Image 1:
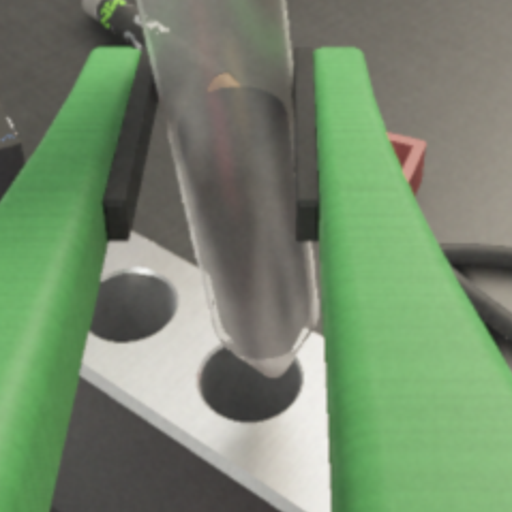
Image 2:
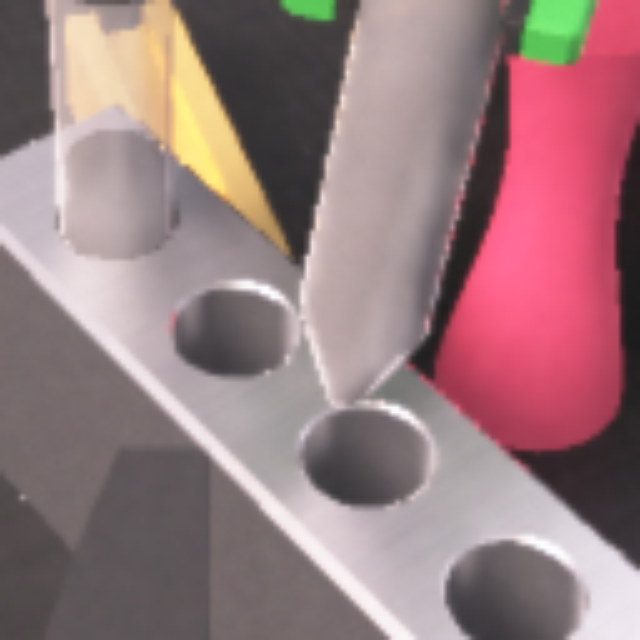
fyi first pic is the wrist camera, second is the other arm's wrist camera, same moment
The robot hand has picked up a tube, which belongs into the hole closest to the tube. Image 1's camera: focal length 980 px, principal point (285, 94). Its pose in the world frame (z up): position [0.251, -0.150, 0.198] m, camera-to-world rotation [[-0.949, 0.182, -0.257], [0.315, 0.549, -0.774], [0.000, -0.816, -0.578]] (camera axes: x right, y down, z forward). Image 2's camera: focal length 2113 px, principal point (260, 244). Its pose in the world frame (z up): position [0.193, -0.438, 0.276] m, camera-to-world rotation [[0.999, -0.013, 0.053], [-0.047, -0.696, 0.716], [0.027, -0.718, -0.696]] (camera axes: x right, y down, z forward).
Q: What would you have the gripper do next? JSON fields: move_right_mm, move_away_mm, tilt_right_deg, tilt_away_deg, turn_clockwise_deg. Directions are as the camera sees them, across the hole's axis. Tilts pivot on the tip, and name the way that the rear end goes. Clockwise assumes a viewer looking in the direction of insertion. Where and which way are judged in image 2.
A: {"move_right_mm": 3.7, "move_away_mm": -3.5, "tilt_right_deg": -6, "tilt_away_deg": -5, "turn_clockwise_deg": 0}
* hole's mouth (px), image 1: (250, 377)
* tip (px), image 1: (274, 366)
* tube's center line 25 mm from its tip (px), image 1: (258, 274)
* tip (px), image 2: (344, 399)
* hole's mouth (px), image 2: (367, 453)
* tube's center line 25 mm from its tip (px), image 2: (377, 256)
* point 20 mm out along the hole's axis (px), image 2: (376, 351)
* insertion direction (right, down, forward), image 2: [-0.03, 0.72, 0.70]
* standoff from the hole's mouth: 6.4 mm
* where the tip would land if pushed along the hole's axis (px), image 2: (341, 431)
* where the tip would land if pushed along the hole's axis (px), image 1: (274, 391)
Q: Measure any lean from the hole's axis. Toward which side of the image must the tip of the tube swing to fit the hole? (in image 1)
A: Left
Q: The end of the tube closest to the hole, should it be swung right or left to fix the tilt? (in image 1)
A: It should be swung left.
